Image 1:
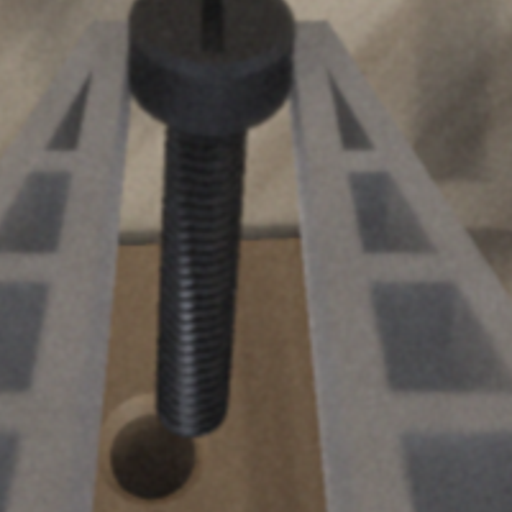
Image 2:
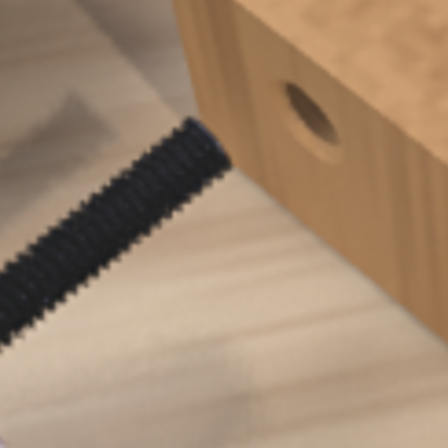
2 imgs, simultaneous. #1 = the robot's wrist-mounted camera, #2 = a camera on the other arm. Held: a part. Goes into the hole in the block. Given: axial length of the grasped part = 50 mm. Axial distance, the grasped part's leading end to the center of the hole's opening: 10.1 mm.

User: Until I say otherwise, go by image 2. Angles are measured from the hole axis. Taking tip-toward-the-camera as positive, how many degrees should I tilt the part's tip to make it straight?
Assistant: -5 degrees

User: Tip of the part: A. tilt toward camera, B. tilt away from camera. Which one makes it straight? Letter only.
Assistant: B
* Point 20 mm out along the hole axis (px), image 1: (148, 325)
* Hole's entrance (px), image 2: (306, 120)
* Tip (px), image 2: (211, 142)
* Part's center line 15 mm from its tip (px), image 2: (103, 228)
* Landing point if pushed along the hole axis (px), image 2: (278, 89)
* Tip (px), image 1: (191, 405)

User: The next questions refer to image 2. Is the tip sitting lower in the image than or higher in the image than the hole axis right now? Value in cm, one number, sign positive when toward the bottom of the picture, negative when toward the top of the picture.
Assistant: -0.5

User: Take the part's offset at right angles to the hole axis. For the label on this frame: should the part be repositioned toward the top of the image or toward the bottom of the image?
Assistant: Bottom
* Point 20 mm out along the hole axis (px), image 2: (170, 230)
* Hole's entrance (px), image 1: (152, 447)
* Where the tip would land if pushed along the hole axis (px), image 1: (192, 464)
